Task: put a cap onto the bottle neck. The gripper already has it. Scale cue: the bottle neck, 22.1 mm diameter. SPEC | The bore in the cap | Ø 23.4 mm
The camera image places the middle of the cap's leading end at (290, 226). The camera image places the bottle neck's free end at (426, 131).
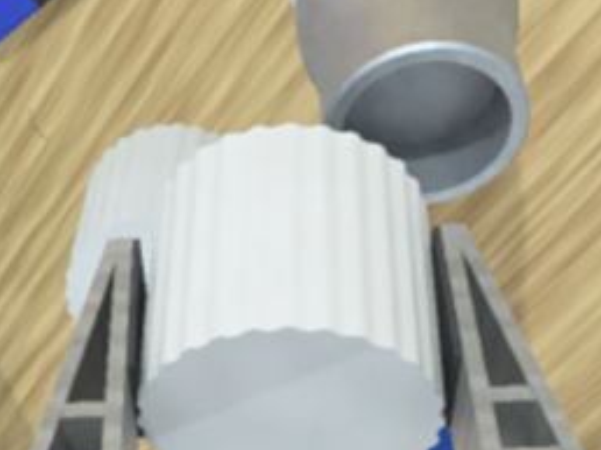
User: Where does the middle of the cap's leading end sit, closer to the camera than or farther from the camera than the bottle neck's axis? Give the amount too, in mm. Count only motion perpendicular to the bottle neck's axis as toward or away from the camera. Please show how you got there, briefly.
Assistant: Leading end at (290, 226), bottle neck at (426, 131)
Gap along the axis ≈ 9.3 mm
Pushed straight on, it lands at (286, 167)
Its miss has a component of 15.9 px farther from the camera
Scale that way ≈ 7.08 px/mm
Offset = 15.9 / 7.08 = 2.2 mm
So: 2.2 mm farther

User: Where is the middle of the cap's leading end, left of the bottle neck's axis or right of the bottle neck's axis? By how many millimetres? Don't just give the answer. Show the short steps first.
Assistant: Leading end at (290, 226), bottle neck at (426, 131)
Gap along the axis ≈ 9.3 mm
Pushed straight on, it lands at (286, 167)
Its miss has a component of 143.5 px left
Scale that way ≈ 9.28 px/mm
Offset = 143.5 / 9.28 = 15.5 mm
So: 15.5 mm left

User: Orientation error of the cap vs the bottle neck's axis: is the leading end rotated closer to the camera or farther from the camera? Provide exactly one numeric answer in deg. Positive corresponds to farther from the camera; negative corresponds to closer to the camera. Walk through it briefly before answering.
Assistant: If it were straight, the cap would be seen about 44° from end-on
It's seen about 47° from end-on
Its back end leans 47 - 44 = 3° farther from the camera, so its leading end points closer to the camera
So: -3

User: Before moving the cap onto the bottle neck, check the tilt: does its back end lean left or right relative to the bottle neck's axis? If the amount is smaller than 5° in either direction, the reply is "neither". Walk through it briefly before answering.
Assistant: Leading end at (290, 226)
20 mm back along its center line: (289, 379)
If it were straight, that would be at (299, 372)
The difference has a component of 11.3 px left
At about 10.5 px/mm, that's 11.3 / 10.5 = 1.1 mm
Its back end leans asin(1.1 / 20) = 3° that way, so its leading end points right
So: neither

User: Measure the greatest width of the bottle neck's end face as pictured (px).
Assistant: 202

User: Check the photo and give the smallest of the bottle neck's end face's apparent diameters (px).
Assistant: 152

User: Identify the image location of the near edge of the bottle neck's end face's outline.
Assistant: (421, 49)

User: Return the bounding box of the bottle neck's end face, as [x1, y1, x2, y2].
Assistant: [328, 48, 526, 204]

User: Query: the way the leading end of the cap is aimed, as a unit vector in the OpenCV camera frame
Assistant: [0.04, -0.80, 0.60]
